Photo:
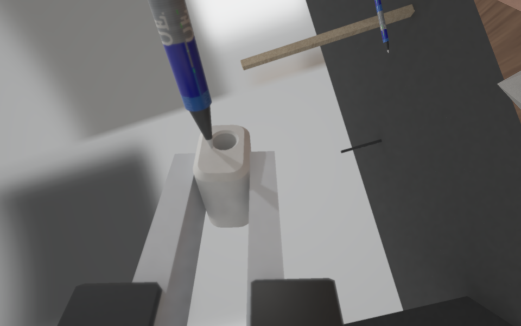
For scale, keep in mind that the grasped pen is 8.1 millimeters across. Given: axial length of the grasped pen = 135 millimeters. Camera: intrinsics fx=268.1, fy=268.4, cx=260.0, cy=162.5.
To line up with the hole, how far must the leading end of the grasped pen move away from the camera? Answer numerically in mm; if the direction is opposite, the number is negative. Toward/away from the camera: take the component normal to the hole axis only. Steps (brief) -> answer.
Leading end at [211, 147], hole at [224, 139]
Gap along the axis ≈ 0.2 mm
Pushed straight in, it lands at [211, 148]
Its miss has a component of 6.1 px toward the camera
Scale that way ≈ 2.02 px/mm
Offset = 6.1 / 2.02 = 3.0 mm
So: 3.0

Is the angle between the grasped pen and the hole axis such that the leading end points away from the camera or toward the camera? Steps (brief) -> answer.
If it were straight, the grasped pen would be seen about 46° from end-on
It's seen about 53° from end-on
Its tail end leans 53 - 46 = 7° away from the camera, so its leading end points toward the camera
So: toward

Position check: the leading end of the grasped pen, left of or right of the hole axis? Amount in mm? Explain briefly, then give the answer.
Leading end at [211, 147], hole at [224, 139]
Gap along the axis ≈ 0.2 mm
Pushed straight in, it lands at [211, 148]
Its miss has a component of 13.8 px left
Scale that way ≈ 2.92 px/mm
Offset = 13.8 / 2.92 = 4.7 mm
So: left, 4.7 mm

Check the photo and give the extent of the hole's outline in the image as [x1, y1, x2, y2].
[212, 131, 236, 148]

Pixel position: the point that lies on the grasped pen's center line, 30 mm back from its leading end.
[185, 60]

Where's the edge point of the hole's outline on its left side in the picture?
[212, 142]
